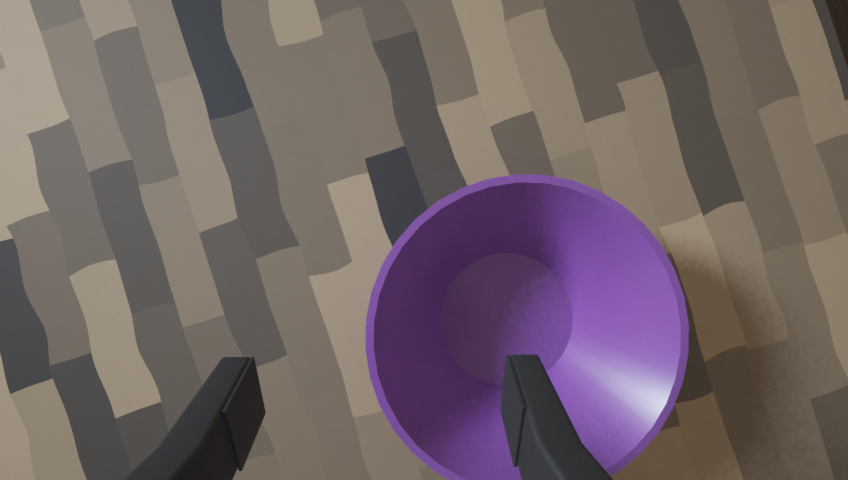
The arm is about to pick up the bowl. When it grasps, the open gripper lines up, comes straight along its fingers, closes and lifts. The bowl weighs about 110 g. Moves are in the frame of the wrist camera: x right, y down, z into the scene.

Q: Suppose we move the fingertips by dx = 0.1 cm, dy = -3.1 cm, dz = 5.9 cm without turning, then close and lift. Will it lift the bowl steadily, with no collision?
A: No.

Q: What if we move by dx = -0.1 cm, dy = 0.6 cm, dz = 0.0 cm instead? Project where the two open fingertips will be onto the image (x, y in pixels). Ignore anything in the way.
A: (257, 405) and (499, 403)

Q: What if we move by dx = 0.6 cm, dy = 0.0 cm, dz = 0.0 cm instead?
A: (281, 386) and (523, 384)

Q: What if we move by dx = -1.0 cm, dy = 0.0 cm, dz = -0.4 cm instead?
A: (218, 391) and (470, 388)

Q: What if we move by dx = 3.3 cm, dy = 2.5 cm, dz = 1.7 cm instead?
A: (379, 442) and (591, 439)

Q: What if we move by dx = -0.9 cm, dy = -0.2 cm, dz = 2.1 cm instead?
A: (257, 358) and (464, 356)

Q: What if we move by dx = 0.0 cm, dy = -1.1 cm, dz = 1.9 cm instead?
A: (281, 331) and (490, 330)
